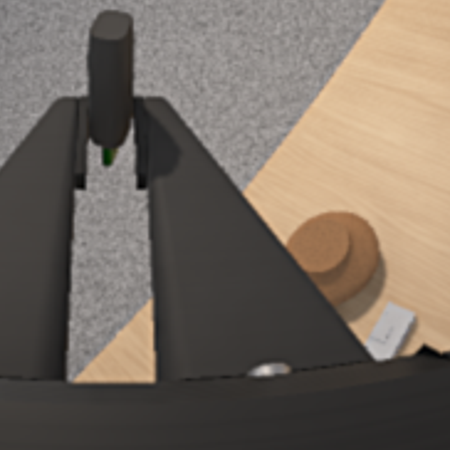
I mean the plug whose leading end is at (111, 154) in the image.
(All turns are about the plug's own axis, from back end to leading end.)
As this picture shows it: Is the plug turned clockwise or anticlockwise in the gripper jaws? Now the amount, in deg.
Clockwise, 16 degrees
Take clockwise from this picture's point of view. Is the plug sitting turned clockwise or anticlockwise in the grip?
Clockwise
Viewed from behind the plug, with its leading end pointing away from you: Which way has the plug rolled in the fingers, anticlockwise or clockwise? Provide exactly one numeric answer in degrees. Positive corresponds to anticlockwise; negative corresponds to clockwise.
-16
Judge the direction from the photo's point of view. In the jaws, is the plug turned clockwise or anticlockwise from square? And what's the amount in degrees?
Clockwise, 16 degrees
